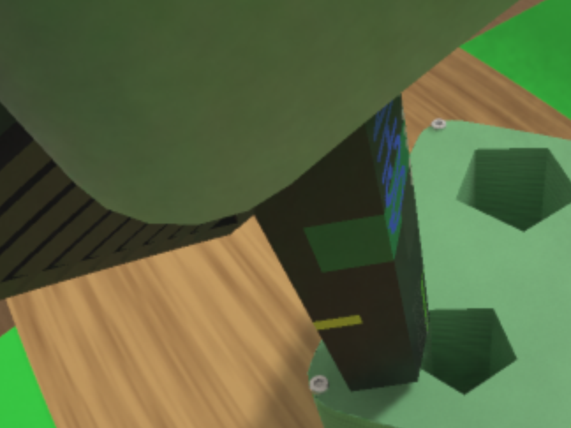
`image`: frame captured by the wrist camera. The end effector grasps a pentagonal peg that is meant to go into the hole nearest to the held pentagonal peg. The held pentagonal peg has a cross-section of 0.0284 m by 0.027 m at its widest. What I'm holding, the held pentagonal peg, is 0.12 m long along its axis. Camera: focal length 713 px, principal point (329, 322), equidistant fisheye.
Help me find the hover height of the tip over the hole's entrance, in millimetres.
5 mm
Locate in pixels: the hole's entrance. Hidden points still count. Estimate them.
(462, 345)
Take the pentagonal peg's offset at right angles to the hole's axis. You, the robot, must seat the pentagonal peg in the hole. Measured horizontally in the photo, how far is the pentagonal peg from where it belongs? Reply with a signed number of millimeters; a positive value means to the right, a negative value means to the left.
-22 mm
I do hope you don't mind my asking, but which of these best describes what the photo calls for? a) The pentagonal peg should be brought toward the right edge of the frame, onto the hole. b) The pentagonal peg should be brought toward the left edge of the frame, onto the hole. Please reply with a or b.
a
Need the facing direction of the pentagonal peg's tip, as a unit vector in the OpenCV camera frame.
[0.17, 0.35, 0.92]
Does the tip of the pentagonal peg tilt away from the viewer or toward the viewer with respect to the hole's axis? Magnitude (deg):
away, 15°
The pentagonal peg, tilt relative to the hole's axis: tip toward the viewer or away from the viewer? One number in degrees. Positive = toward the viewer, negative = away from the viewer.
-15
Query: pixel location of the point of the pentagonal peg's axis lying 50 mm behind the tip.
(351, 261)
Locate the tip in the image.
(378, 343)
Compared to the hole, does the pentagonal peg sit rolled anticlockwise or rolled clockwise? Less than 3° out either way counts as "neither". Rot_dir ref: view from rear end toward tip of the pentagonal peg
clockwise
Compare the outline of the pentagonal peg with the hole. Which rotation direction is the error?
Clockwise
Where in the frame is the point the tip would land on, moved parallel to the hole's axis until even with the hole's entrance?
(380, 352)
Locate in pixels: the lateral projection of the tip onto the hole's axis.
(463, 335)
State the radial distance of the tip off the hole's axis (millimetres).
22 mm
